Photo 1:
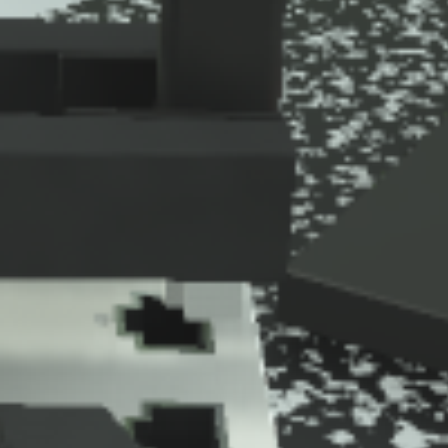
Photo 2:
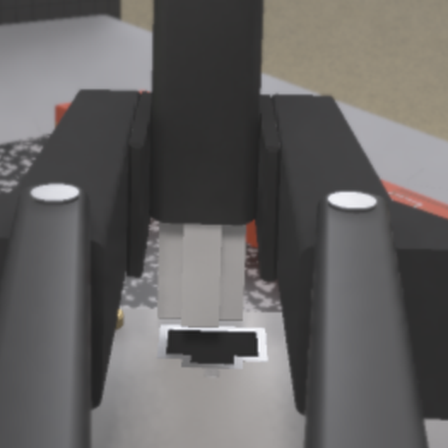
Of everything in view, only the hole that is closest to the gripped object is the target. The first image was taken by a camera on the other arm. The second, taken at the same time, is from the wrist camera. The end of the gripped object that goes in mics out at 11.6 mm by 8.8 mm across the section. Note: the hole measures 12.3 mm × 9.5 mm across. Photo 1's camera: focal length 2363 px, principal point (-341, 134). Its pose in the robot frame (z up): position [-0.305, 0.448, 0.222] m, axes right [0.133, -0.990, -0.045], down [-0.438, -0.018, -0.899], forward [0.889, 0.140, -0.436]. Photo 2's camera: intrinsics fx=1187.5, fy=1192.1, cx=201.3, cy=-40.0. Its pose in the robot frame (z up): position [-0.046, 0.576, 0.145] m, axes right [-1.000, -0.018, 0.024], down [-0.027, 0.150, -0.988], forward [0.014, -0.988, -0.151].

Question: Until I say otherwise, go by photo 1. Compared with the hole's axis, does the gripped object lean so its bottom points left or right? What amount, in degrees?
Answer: Right, 1 degree

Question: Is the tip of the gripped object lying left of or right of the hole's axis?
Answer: Right

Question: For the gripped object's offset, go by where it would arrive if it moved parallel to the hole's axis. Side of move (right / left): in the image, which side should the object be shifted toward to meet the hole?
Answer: Left

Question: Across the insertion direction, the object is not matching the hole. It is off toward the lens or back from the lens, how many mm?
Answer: Back from the lens, 2 mm.
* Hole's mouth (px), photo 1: (172, 322)
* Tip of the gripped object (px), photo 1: (209, 297)
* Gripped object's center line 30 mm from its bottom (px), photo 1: (217, 78)
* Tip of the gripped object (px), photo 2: (200, 309)
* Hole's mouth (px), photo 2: (212, 343)
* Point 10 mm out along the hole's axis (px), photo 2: (214, 272)
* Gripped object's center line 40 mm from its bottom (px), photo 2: (207, 26)
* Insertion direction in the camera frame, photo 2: [-0.02, 0.99, 0.15]
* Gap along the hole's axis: 3 mm
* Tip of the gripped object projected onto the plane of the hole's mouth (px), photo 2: (199, 327)
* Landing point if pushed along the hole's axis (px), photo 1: (207, 316)
